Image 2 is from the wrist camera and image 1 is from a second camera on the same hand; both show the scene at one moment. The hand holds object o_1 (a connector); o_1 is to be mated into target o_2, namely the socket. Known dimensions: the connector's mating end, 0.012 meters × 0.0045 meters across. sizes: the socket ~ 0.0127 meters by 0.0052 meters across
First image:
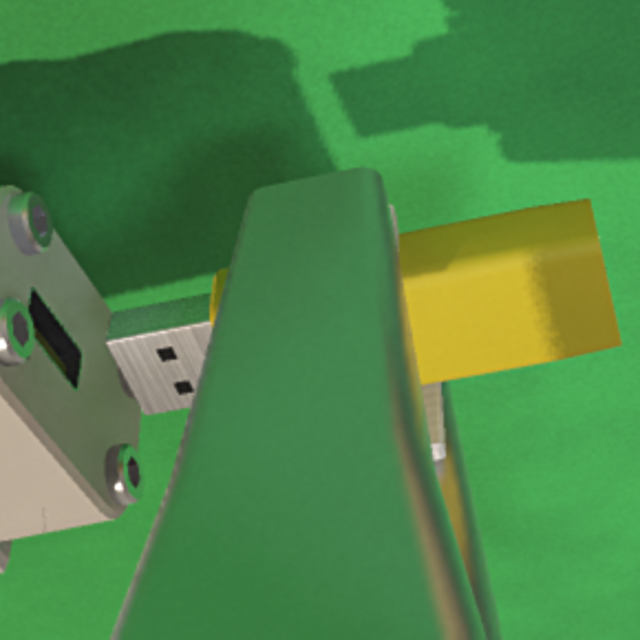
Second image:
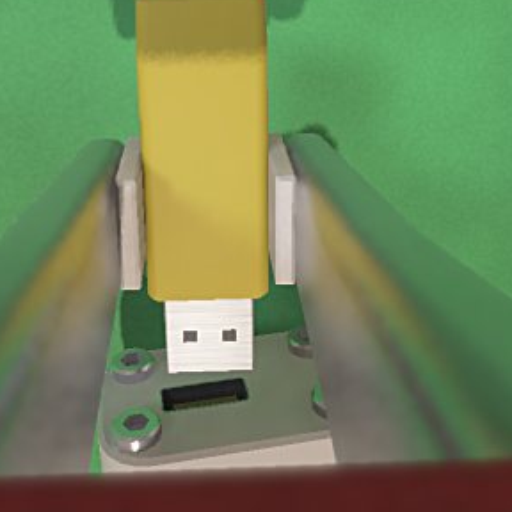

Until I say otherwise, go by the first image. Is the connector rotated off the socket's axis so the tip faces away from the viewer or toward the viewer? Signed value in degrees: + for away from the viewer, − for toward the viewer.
-1

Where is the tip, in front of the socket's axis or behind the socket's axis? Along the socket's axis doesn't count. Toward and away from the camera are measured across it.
in front

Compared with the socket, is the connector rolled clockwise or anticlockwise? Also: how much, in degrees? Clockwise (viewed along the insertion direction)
clockwise, 7°

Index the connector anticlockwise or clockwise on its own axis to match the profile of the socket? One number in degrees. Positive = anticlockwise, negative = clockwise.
+7
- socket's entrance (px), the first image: (54, 339)
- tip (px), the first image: (127, 364)
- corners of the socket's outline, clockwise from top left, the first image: (31, 287), (81, 353), (76, 391), (25, 325)
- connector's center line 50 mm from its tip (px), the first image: (590, 275)
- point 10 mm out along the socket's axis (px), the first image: (138, 321)
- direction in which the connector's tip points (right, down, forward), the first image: [-0.97, 0.21, 0.16]
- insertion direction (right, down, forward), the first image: [-0.96, 0.24, 0.18]
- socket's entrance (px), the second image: (204, 394)
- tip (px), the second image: (210, 362)
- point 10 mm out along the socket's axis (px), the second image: (200, 336)
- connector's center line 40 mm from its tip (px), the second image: (202, 87)
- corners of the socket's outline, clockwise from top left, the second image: (160, 389), (242, 377), (248, 399), (163, 412)
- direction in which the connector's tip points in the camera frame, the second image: [0.02, 0.97, 0.25]
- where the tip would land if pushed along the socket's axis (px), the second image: (213, 416)
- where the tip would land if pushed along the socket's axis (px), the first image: (51, 381)

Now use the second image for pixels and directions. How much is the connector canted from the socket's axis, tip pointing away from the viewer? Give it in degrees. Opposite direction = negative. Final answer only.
0

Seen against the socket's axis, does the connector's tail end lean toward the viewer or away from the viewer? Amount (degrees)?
0°
